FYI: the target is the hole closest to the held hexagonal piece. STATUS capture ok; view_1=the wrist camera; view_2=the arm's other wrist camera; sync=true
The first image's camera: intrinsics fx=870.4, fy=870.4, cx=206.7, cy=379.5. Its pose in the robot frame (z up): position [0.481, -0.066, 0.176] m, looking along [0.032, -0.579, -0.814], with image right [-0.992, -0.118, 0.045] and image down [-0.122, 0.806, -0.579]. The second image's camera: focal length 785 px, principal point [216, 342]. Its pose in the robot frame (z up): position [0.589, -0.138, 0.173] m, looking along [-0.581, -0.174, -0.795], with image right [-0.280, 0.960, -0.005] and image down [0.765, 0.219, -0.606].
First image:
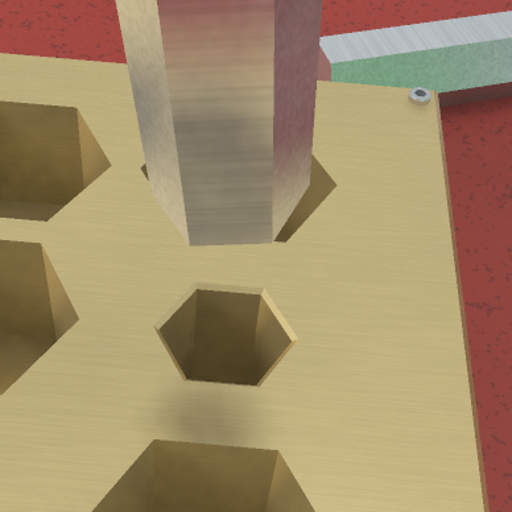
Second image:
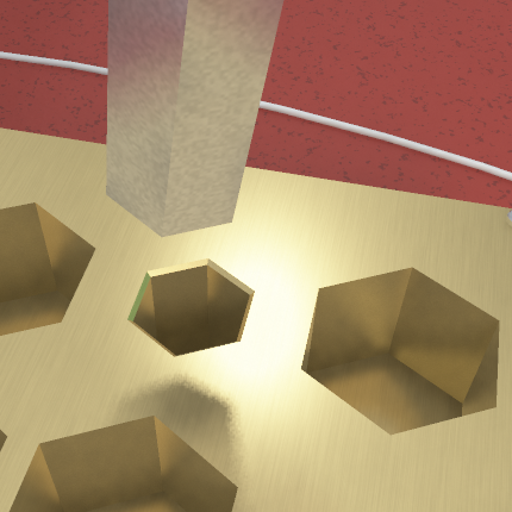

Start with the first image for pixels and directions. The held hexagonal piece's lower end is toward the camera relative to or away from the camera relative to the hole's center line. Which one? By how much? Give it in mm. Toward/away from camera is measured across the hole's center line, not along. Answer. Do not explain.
1 mm away
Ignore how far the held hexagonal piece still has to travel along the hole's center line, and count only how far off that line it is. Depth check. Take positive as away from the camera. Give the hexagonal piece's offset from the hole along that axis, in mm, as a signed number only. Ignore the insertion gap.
+1
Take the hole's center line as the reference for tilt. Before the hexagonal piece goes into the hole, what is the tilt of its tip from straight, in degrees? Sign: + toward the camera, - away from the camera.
-9°
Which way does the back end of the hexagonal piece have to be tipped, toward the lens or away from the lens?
Away from the lens
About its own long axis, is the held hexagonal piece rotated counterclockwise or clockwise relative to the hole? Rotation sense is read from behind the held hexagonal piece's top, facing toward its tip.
Counterclockwise
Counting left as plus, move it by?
-2 mm
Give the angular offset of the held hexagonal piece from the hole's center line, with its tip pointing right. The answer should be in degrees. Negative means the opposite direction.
+5
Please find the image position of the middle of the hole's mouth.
[225, 332]
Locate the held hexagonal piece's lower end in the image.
[229, 188]
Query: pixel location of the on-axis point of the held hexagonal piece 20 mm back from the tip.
[224, 99]
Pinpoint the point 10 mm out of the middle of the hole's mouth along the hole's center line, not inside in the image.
[228, 299]
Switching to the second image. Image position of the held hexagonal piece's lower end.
[176, 181]
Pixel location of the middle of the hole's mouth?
[192, 305]
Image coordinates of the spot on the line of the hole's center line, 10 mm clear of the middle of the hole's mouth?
[190, 274]
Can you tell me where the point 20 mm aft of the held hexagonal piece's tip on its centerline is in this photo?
[187, 96]
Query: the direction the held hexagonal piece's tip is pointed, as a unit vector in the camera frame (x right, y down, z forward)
[-0.13, 0.49, 0.86]
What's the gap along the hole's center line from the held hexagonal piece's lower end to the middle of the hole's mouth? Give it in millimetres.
36 mm
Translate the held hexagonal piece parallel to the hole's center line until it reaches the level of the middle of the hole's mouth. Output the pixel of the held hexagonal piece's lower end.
[184, 309]
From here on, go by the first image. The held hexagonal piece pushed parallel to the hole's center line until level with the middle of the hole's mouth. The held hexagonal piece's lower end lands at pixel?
[217, 326]
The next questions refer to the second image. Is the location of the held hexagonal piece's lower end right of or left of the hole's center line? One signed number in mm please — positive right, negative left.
-2
